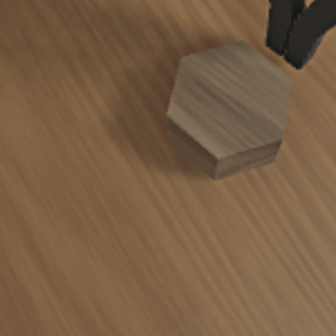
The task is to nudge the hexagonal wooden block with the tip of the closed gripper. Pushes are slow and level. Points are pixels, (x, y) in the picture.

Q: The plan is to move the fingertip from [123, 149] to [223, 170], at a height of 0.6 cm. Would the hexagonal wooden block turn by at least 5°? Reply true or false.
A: true
